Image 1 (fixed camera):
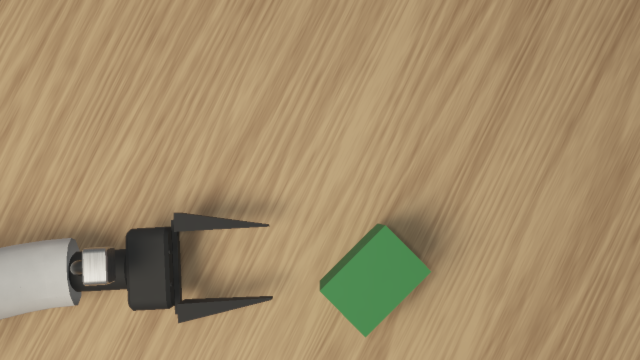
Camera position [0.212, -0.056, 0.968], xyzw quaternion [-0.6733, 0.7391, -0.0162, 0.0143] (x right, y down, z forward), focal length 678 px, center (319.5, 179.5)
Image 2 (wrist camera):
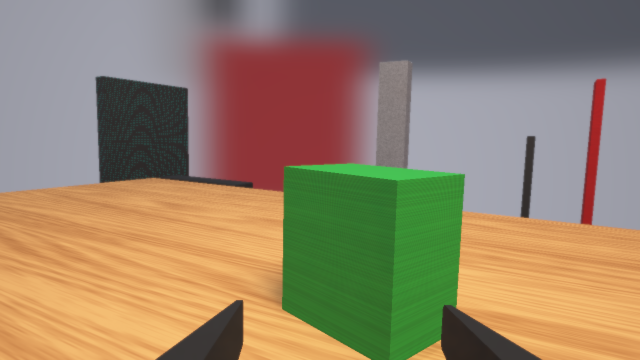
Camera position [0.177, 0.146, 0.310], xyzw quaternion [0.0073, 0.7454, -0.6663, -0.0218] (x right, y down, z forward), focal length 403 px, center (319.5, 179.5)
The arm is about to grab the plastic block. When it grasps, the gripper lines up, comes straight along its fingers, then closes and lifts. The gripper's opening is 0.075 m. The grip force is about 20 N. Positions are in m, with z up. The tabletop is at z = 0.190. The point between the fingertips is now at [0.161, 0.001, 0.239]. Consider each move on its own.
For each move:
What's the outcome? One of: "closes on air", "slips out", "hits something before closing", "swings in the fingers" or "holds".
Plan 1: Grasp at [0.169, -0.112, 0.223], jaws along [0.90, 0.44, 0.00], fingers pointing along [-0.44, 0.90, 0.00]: hits something before closing
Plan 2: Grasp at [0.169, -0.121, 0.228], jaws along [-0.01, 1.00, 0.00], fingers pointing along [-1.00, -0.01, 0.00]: slips out
